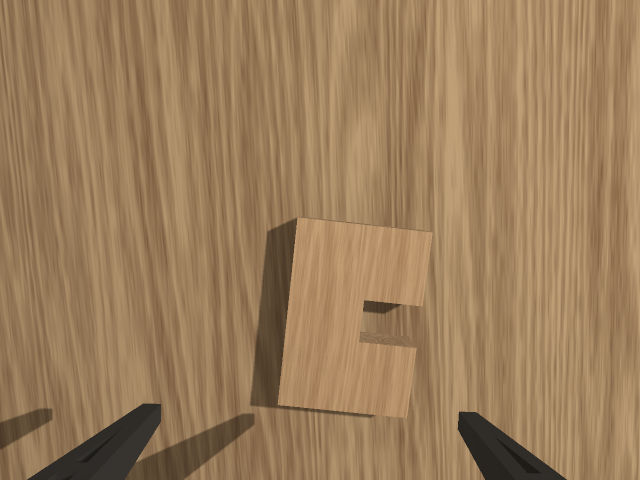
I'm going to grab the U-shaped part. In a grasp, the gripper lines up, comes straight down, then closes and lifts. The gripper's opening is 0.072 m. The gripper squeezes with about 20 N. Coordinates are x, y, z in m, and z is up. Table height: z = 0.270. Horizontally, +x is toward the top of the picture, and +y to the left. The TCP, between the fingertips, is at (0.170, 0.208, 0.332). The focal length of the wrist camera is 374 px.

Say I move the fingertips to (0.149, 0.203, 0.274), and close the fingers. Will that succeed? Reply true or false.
true

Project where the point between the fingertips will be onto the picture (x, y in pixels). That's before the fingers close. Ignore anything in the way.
(325, 387)

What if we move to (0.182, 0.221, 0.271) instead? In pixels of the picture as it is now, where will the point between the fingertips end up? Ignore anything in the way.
(282, 304)

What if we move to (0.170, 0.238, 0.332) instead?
(187, 417)

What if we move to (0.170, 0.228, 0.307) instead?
(248, 371)

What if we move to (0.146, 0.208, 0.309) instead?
(311, 449)

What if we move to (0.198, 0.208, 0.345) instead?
(308, 322)
